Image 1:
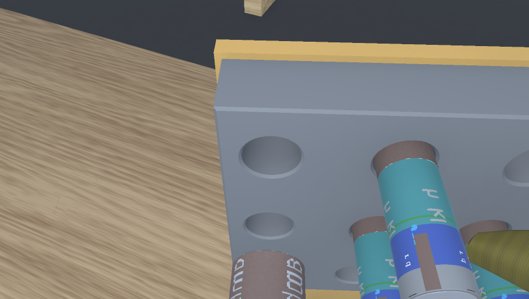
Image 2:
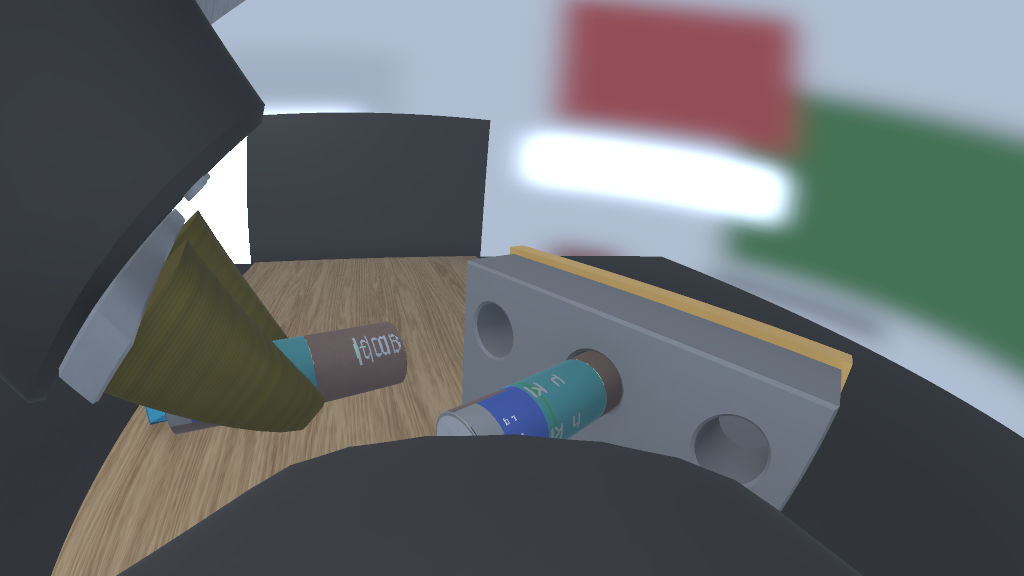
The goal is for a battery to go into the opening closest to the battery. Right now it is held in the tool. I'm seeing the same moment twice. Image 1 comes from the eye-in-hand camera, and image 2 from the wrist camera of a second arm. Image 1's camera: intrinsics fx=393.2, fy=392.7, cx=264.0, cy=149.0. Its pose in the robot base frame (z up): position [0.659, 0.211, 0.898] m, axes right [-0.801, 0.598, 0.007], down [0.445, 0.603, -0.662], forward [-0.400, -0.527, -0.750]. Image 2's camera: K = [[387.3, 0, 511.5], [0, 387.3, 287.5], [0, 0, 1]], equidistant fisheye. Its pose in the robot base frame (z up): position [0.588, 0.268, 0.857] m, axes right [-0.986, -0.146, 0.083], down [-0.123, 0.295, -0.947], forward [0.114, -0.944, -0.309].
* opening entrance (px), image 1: [271, 158]
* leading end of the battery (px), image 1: [268, 267]
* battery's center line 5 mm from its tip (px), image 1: [267, 286]
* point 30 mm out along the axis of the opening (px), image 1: [268, 243]
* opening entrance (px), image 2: [492, 331]
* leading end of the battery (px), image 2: [393, 352]
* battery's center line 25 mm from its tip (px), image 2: [310, 369]
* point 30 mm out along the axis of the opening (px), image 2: [416, 352]
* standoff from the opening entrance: 38 mm
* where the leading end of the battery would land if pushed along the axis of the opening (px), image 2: [493, 325]
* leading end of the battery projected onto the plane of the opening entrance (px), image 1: [271, 154]
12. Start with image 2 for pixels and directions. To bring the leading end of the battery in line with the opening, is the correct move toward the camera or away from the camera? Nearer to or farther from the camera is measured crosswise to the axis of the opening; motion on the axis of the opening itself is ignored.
away
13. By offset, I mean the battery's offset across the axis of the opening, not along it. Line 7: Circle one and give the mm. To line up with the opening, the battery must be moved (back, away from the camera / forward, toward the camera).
Back, away from the camera, 1 mm
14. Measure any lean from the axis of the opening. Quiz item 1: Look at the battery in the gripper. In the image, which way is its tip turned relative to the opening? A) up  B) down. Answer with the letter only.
B
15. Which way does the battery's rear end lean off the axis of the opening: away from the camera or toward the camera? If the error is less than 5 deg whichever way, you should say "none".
none
